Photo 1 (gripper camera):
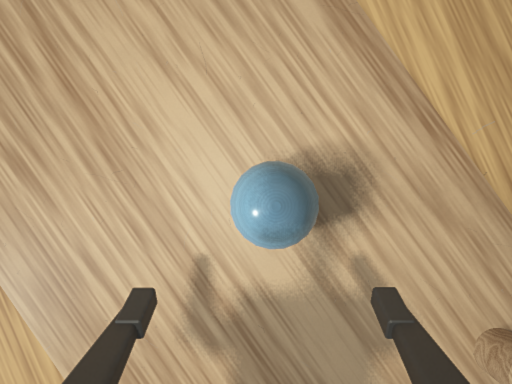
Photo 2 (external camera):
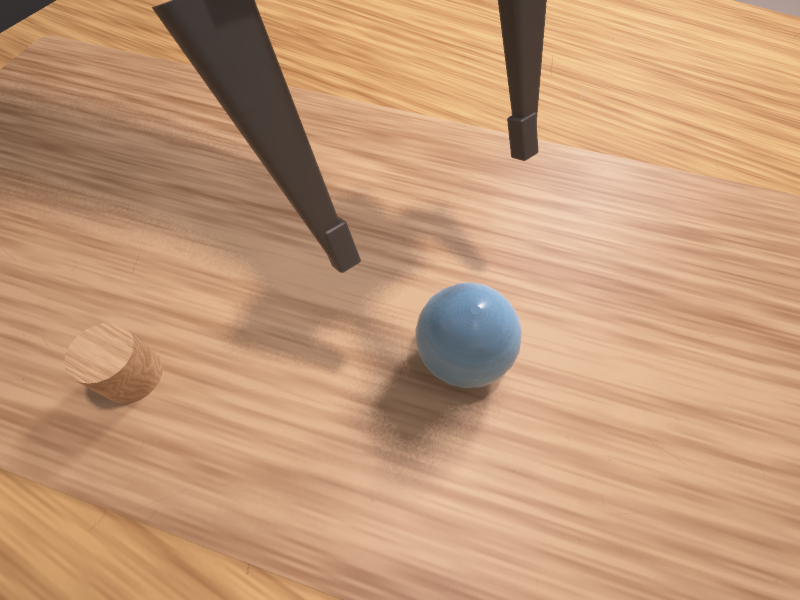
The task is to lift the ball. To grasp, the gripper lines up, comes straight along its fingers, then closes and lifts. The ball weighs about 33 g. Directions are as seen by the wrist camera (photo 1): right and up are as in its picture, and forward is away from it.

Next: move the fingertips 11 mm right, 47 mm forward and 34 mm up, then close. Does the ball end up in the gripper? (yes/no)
yes

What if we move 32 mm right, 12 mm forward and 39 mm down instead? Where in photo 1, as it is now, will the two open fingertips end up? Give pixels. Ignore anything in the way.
(243, 382) and (440, 382)
